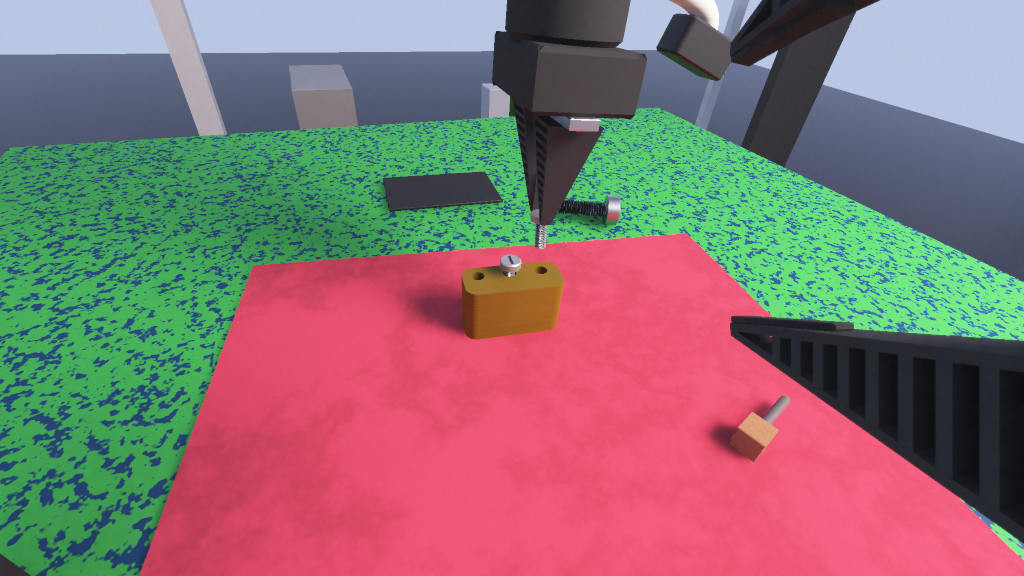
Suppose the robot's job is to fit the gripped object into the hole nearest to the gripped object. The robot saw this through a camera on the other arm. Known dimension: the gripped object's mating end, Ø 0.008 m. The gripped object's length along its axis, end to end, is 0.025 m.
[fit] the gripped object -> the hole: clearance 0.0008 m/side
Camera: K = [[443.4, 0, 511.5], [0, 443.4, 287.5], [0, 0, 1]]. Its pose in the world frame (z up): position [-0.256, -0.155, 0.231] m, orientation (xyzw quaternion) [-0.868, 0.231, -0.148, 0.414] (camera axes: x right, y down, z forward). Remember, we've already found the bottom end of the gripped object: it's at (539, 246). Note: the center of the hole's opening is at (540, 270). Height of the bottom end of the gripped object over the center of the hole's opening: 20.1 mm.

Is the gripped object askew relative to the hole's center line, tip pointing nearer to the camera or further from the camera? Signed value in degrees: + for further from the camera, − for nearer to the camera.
-7
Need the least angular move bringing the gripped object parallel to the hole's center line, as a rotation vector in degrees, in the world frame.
[8, -2, 0]
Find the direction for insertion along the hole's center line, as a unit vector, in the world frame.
[0.00, 0.00, -1.00]
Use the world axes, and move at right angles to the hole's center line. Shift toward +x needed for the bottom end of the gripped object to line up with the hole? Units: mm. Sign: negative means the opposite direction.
2.5
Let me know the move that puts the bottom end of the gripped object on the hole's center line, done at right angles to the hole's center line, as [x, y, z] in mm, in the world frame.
[2.5, -1.1, 0.0]
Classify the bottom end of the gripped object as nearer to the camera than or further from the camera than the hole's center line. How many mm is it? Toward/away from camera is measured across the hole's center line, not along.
0.7 mm nearer
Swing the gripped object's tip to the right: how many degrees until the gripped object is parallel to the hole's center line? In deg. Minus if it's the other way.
-3
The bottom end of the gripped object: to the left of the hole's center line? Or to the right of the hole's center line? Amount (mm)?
2.7 mm left
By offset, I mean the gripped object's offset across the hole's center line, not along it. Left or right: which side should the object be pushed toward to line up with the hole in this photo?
right
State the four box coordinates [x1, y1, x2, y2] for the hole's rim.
[534, 266, 547, 273]
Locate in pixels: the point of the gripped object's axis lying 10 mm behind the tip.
(540, 233)
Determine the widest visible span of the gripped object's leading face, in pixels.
11
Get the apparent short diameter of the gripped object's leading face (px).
5
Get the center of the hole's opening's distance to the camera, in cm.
32.4 cm
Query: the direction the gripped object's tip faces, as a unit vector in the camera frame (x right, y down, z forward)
[-0.02, 0.87, 0.50]
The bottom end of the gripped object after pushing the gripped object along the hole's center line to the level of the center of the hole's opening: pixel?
(537, 270)
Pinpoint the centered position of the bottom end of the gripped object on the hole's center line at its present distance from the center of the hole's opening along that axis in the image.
(543, 246)
